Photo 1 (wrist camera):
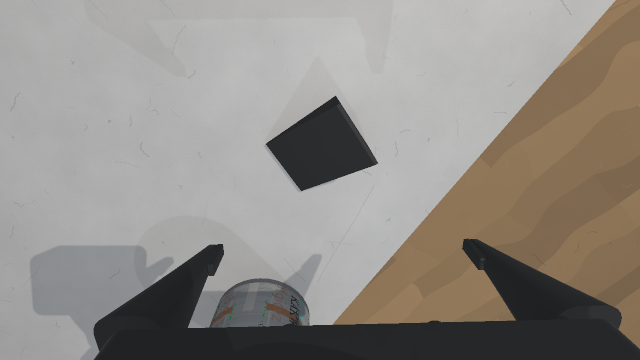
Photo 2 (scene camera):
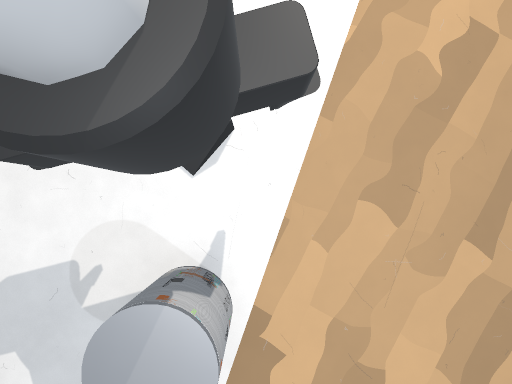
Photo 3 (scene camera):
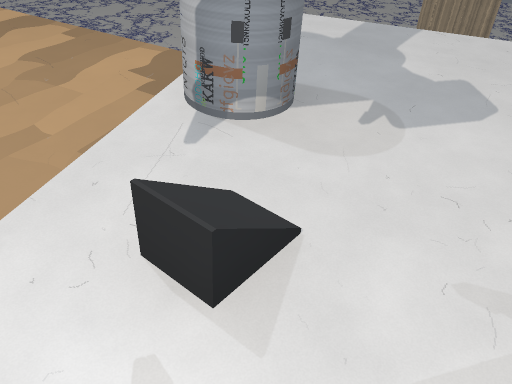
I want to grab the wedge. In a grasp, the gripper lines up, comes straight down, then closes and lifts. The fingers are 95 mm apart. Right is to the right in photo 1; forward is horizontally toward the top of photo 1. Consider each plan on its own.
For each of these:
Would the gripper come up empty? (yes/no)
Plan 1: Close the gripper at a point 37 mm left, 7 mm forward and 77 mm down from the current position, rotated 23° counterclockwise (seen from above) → yes
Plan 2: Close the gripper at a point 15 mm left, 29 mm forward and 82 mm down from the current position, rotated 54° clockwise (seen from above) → no
